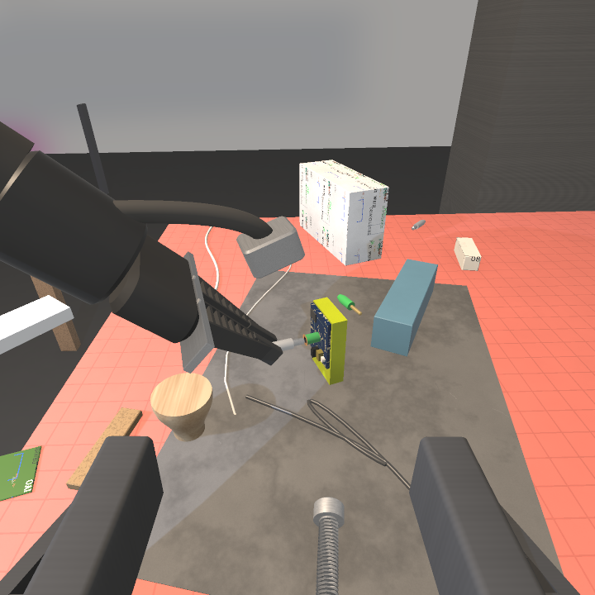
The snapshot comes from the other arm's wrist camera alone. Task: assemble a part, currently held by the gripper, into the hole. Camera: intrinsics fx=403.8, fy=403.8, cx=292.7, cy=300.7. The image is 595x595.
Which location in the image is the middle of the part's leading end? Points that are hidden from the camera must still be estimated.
(304, 340)
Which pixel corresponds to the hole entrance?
(305, 340)
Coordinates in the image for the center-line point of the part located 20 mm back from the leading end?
(281, 345)
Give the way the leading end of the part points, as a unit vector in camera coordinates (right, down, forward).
[0.93, -0.17, 0.34]
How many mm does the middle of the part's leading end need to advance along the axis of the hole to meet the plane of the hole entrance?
1.4 mm
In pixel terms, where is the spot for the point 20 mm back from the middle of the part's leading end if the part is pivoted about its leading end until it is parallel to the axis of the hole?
(281, 346)
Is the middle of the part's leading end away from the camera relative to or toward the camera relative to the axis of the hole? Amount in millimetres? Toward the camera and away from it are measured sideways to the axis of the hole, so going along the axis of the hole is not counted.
Unclear from this view: probably between 6.0 mm toward and 7.0 mm away. I'd look again from closer, or from another side.
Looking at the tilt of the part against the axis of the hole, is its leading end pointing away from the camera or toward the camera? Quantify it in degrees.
Hard to tell from this view: probably between 20° toward and 11° away. I'd look again from closer, or from another side.
